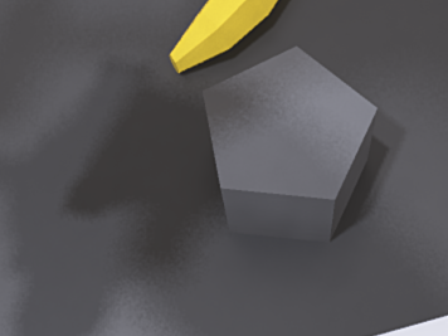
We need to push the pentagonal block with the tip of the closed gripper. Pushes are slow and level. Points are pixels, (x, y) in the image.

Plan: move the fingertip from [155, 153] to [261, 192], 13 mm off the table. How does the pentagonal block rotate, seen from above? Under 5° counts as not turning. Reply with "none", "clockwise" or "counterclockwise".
counterclockwise
